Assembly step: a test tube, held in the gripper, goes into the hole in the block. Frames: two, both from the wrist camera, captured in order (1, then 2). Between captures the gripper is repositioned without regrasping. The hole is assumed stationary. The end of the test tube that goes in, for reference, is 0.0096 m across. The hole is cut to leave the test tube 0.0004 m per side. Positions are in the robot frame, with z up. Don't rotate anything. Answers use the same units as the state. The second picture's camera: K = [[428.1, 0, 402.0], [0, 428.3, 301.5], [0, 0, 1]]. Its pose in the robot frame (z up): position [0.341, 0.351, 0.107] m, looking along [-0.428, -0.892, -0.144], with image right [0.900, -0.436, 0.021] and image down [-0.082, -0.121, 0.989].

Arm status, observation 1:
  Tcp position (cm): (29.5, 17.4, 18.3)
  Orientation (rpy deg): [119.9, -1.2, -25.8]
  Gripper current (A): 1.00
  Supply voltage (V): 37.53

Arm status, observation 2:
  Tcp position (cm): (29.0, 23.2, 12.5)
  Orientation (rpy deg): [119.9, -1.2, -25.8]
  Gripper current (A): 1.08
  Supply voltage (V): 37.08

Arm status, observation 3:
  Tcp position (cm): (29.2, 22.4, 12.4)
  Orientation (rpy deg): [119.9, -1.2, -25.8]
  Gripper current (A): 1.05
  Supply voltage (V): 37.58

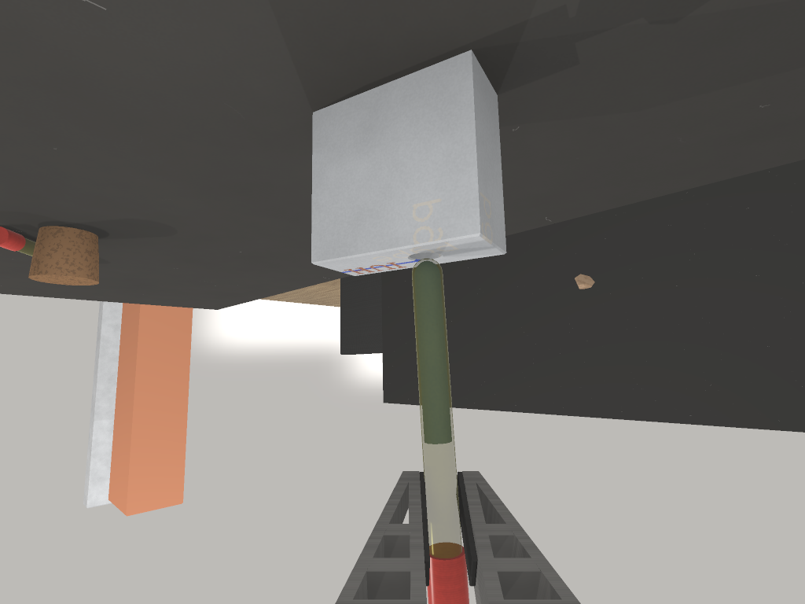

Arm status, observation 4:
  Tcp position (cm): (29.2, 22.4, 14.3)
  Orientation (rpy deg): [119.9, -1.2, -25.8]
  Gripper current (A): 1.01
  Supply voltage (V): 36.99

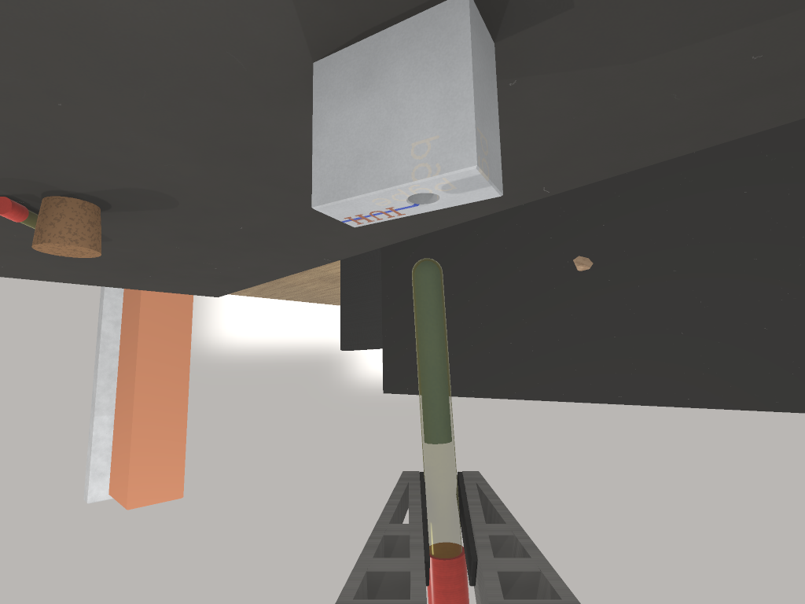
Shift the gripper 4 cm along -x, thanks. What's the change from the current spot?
(-4.0, 0.0, 0.0)
